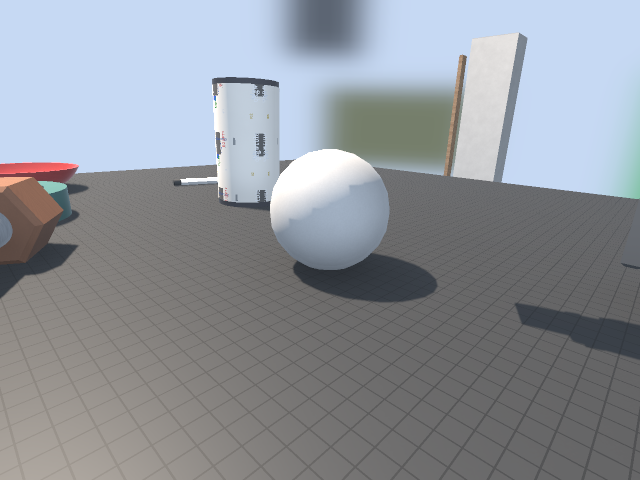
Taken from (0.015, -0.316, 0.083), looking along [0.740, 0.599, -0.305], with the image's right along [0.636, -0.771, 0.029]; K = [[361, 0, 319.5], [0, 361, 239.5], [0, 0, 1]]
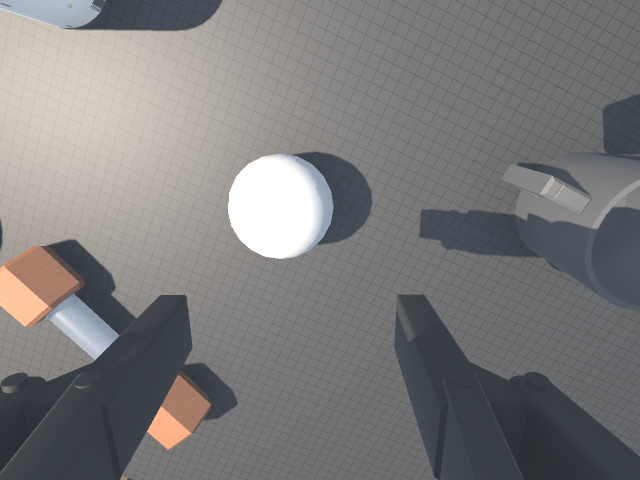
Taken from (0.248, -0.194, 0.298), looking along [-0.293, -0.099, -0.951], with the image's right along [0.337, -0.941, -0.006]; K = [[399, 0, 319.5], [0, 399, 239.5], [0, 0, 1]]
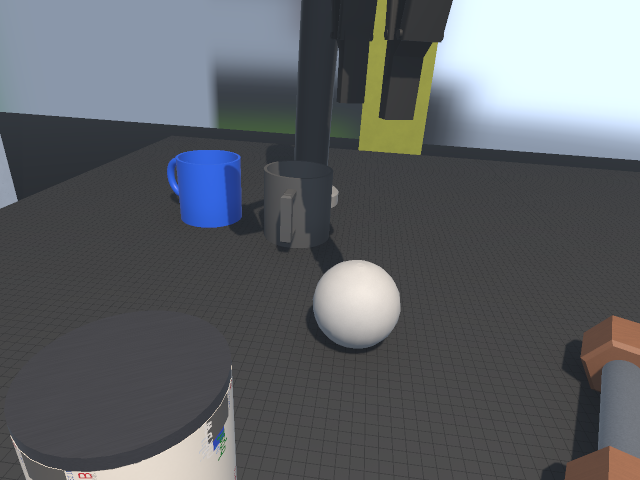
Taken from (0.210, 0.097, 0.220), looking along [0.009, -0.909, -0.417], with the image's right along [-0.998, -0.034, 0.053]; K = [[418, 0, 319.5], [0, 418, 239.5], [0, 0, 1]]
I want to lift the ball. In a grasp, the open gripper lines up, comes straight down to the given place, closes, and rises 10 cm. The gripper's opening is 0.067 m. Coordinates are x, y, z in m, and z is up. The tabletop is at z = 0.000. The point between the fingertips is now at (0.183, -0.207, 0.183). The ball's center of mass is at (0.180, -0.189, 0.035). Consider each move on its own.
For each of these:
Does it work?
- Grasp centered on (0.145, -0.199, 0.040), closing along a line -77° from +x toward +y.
No.
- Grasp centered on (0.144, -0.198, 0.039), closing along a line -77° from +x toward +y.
No.
